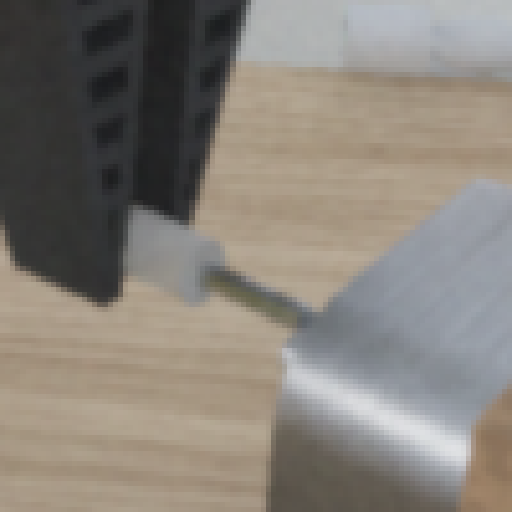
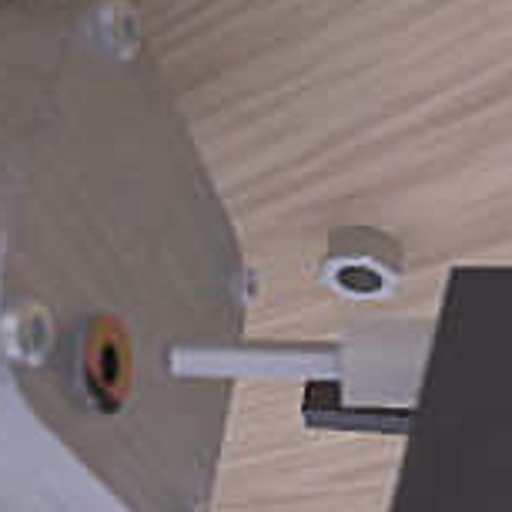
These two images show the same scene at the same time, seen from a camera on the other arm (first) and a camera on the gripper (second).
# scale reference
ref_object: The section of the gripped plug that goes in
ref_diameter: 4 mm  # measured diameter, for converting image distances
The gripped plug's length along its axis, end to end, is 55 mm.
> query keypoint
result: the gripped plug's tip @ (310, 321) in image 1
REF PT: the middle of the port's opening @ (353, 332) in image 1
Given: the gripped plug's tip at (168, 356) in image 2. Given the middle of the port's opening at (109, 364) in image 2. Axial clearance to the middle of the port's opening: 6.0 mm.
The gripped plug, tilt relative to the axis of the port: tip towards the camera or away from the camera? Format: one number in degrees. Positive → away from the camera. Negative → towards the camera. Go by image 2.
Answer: -8
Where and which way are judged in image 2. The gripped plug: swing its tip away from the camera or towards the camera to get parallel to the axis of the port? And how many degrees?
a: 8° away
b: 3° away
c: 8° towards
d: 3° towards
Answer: a
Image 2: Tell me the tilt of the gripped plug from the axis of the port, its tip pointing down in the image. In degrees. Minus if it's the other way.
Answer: 0
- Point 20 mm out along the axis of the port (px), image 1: (218, 274)
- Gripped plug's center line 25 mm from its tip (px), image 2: (411, 362)
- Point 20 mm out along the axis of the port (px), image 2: (300, 369)
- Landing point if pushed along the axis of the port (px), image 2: (112, 354)
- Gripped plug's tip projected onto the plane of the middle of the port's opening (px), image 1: (352, 340)
